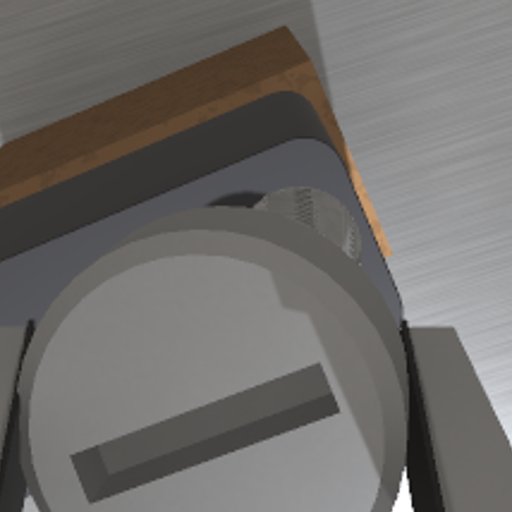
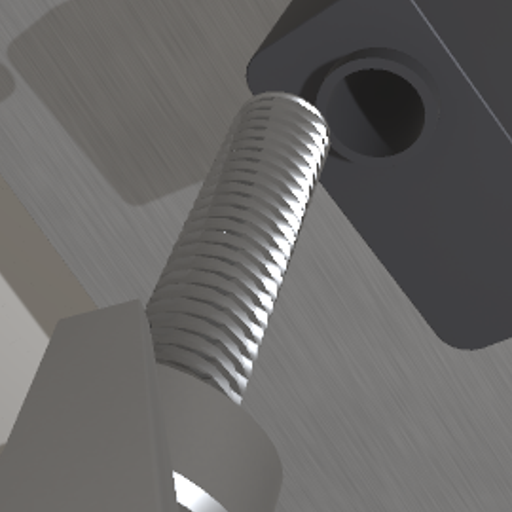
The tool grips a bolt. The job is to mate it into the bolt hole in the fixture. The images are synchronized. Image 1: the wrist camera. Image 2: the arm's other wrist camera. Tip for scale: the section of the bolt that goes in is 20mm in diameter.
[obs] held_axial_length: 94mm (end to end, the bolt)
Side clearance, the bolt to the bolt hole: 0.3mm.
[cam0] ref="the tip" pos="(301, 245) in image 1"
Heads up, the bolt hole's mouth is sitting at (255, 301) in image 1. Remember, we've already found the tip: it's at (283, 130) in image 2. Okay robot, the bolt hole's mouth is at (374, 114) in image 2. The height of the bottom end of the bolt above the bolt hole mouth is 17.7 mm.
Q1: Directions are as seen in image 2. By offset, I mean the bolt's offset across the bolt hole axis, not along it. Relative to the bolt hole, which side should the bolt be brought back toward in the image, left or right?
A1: Right
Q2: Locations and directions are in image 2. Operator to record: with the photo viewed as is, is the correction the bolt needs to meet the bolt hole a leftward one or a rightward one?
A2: Rightward
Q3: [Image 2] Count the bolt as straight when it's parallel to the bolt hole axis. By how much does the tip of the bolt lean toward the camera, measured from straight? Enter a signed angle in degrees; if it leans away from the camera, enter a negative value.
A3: 9°
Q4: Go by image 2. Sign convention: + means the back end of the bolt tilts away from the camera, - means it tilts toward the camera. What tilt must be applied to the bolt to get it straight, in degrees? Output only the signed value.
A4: -9
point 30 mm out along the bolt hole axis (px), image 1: (261, 354)
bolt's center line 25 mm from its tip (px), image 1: (284, 278)
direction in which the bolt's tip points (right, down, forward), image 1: [0.16, -0.03, 0.99]
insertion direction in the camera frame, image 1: [0.00, -0.06, 1.00]
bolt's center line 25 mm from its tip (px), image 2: (250, 210)
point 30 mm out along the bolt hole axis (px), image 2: (346, 183)
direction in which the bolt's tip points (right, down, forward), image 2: [0.33, -0.63, 0.70]
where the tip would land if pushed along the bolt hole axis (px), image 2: (303, 93)
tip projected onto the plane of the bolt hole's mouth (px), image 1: (295, 222)
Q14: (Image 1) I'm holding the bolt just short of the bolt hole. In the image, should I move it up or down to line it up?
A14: down
